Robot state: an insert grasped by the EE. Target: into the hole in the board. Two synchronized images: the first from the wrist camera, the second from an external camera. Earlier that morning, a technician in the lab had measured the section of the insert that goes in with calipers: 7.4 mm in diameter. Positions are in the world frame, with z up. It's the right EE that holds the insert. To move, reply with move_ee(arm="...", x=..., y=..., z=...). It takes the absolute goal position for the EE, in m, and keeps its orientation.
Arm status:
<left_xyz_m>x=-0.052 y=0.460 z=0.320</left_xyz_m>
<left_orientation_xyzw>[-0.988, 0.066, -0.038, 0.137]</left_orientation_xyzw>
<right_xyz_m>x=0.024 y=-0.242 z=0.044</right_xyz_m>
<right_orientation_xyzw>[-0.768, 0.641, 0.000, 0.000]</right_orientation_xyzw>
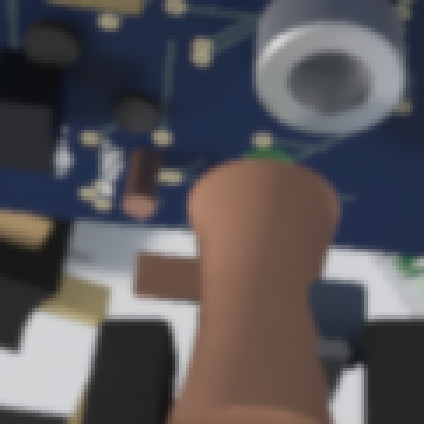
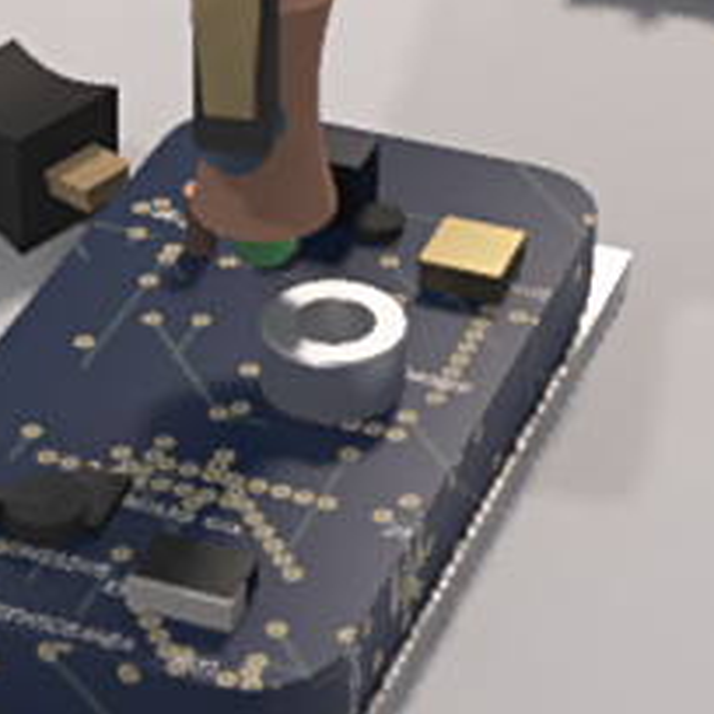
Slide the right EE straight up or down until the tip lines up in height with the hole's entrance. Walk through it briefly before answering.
Now at x=0.024 y=-0.242 z=0.044
Move by x=0.000 y=0.000 z=-0.003
x: 0.024 + 0.000 = 0.024
y: -0.242 + 0.000 = -0.242
z: 0.044 - 0.003 = 0.041
Final answer: move_ee(arm="right", x=0.024, y=-0.242, z=0.041)
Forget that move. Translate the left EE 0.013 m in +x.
move_ee(arm="left", x=-0.039, y=0.460, z=0.320)
